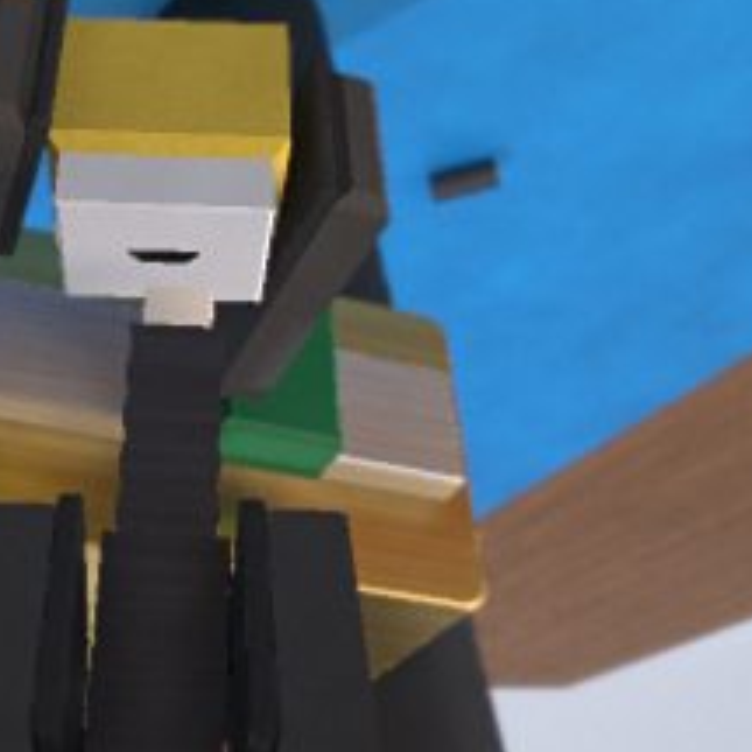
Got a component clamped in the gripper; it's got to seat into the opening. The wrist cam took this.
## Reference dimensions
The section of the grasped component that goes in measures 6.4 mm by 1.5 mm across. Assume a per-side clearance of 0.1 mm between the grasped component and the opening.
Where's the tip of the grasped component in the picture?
[179, 291]

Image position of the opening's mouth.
[163, 256]

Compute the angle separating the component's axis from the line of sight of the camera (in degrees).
58°

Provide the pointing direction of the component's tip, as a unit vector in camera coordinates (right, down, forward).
[0.05, -0.87, 0.49]

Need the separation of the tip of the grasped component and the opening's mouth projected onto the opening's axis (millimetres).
2.8 mm

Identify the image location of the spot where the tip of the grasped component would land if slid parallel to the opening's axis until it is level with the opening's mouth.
[180, 267]

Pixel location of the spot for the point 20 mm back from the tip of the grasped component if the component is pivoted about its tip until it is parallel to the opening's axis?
[172, 483]

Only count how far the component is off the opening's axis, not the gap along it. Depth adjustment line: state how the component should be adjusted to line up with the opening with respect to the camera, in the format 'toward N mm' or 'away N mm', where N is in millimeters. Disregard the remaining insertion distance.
toward 1.7 mm

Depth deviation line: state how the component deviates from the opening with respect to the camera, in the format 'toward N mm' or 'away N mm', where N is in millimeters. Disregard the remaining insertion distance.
away 1.7 mm

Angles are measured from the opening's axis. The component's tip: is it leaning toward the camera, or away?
toward

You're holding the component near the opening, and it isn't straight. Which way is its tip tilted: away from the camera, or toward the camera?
toward

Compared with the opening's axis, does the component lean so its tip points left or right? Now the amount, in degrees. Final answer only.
Right, 1°
